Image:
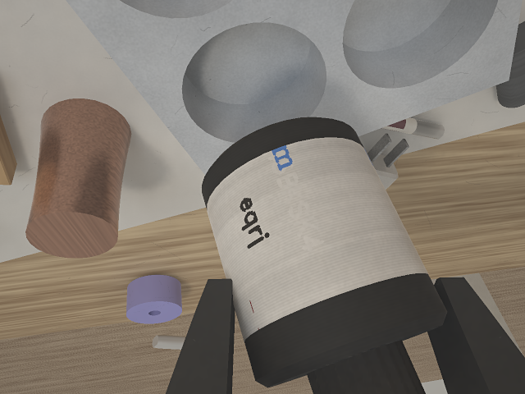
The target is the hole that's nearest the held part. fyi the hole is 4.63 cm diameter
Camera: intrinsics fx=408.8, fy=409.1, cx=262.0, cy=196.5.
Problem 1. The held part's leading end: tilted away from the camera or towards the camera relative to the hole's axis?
Towards

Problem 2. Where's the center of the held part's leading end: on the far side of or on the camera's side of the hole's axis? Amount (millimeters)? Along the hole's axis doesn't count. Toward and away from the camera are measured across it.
Far side, 1 mm

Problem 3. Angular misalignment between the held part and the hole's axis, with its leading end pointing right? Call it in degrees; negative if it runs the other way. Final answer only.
-6

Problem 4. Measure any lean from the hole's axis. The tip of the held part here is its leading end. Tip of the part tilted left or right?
Left
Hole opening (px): [255, 91]
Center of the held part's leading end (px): [279, 165]
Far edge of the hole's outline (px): [268, 140]
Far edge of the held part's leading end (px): [284, 195]
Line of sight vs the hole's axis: 39°
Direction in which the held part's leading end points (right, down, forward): [-0.30, -0.85, 0.42]
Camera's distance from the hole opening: 13.5 cm
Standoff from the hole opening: 32 mm
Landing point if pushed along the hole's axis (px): [260, 91]
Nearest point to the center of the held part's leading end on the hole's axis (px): [273, 165]
